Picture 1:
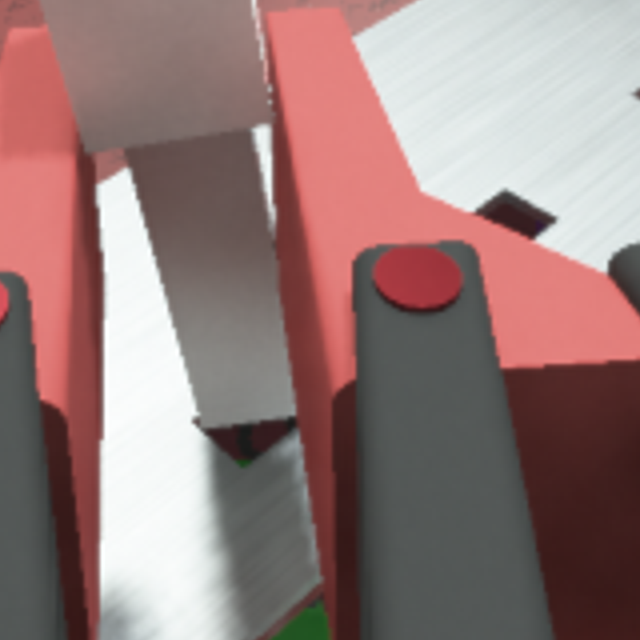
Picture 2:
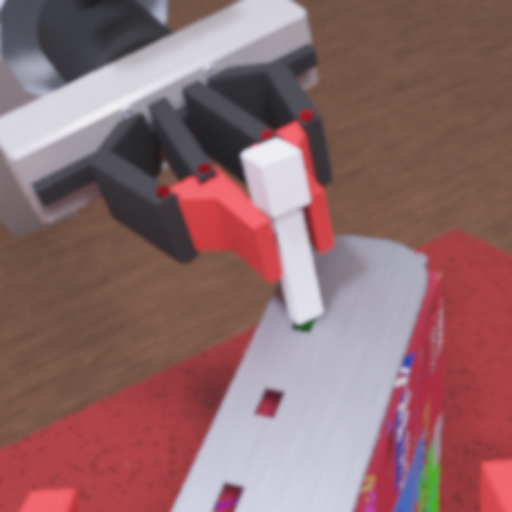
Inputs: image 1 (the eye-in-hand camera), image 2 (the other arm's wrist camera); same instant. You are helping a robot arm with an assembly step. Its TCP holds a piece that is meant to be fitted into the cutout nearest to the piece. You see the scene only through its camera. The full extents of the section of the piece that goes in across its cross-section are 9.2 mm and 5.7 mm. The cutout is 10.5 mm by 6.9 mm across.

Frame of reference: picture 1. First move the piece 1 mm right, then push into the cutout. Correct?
No. Swing the piece's back end 5.6° right and 14.6° farther from the camera, pivoting on its tip. Roll it 38.5° counterclockwise, as seen from its back end. Then make that move, and push it straight in.

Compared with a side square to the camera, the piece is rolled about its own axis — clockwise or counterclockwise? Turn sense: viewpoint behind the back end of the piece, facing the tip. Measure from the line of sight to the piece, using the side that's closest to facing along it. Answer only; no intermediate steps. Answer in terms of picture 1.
clockwise
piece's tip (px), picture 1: (251, 390)
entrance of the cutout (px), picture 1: (260, 410)
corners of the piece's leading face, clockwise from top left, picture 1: (196, 367), (298, 352), (307, 413), (201, 429)
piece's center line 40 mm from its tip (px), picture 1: (177, 80)
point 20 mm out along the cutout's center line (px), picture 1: (249, 223)
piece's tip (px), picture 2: (306, 314)
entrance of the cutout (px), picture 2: (305, 319)
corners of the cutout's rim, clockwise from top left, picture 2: (300, 306), (320, 309), (310, 333), (290, 329)
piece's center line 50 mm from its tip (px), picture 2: (275, 177)
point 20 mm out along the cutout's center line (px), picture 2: (295, 278)
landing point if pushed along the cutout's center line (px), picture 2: (307, 318)
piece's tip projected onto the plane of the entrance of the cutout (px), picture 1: (252, 409)
